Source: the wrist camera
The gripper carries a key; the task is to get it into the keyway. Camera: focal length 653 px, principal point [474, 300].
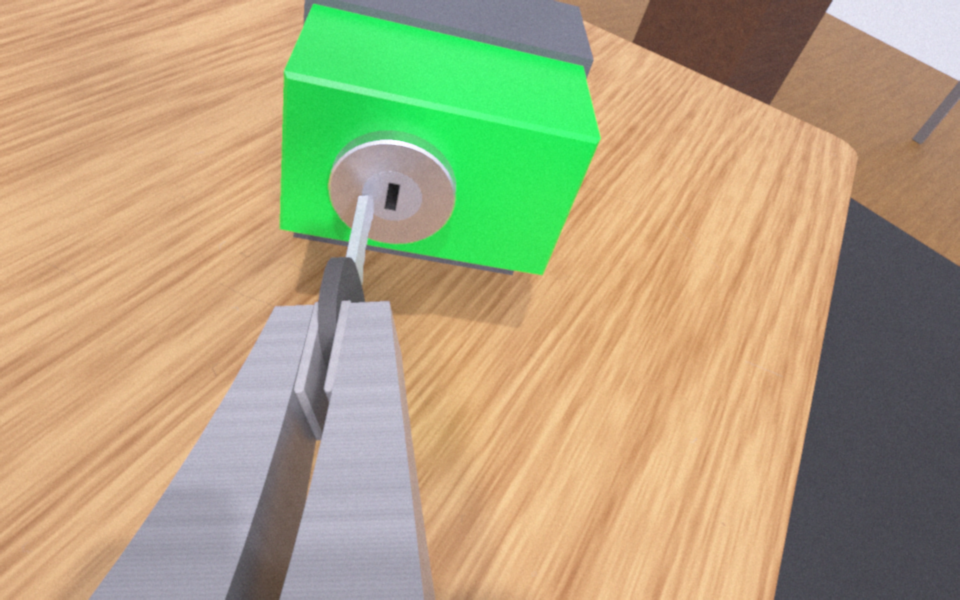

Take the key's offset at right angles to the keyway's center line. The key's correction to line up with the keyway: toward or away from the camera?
Toward

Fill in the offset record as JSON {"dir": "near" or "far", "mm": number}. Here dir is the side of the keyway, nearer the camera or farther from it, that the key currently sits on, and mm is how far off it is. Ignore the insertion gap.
{"dir": "far", "mm": 1.7}

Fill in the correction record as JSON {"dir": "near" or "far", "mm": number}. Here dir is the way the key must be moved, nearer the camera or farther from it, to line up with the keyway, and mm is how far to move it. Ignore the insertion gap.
{"dir": "near", "mm": 1.7}

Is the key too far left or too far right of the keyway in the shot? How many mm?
Left, 4.7 mm

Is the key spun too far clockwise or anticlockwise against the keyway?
anticlockwise
